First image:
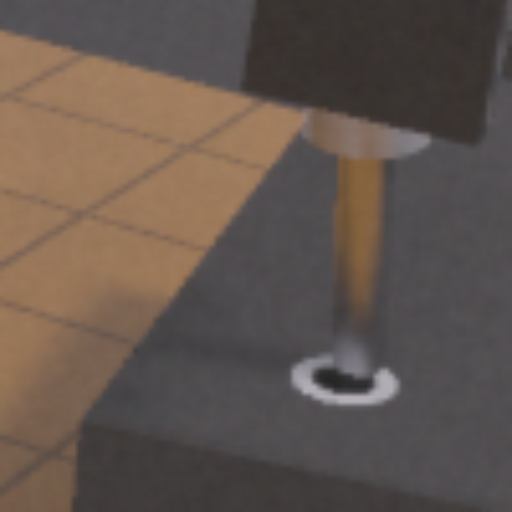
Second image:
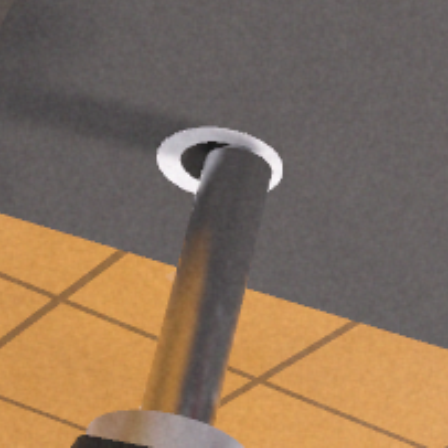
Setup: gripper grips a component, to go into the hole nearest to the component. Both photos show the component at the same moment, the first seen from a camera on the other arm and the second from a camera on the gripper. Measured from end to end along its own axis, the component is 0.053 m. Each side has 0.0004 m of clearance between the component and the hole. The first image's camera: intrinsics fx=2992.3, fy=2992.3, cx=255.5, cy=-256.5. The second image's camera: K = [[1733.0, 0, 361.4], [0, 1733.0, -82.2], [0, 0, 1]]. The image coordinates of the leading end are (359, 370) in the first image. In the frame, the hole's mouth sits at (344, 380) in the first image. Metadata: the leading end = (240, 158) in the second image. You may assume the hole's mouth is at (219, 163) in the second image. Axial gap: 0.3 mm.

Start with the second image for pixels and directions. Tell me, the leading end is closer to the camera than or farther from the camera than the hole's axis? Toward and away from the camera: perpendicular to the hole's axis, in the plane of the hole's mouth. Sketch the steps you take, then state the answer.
The second image: leading end at (240, 158), hole at (219, 163)
The first image: leading end at (359, 370), hole at (344, 380)
Let g be the gap along the axis, d the offset away from the second image's camera, and s the offset to the right in the second image
s ≈ 1.2 mm
In the second image it looks -0.5 mm out along the axis: 0.84 g + 0.55 d = -0.5
In the first image it looks 0.9 mm out along the axis: 0.9 g - 0.43 d + 0.05 s = 0.9
Solving: g = 0.3 mm, d = -1.3 mm
=> Closer

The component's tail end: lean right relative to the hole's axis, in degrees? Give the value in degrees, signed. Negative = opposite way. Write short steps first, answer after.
Leading end at (240, 158)
10 mm back along its center line: (203, 311)
If it were straight, that would be at (217, 311)
The difference has a component of 14.3 px left
At about 18.31 px/mm, that's 14.3 / 18.31 = 0.8 mm
Its tail end leans asin(0.8 / 10) = 5° that way, so its leading end points right
=> -5

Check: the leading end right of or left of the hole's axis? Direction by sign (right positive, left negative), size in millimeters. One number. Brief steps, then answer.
Leading end at (240, 158), hole at (219, 163)
Gap along the axis ≈ 0.3 mm
Pushed straight in, it lands at (241, 154)
Its miss has a component of 19.7 px right
Scale that way ≈ 17.02 px/mm
Offset = 19.7 / 17.02 = 1.2 mm
=> 1.2
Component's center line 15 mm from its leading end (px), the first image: (366, 173)
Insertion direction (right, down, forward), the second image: [0.08, -0.74, 0.67]
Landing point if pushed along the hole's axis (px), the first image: (359, 373)

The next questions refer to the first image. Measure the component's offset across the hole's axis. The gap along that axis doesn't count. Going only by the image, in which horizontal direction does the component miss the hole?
Rightward

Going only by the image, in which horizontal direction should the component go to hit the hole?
Leftward
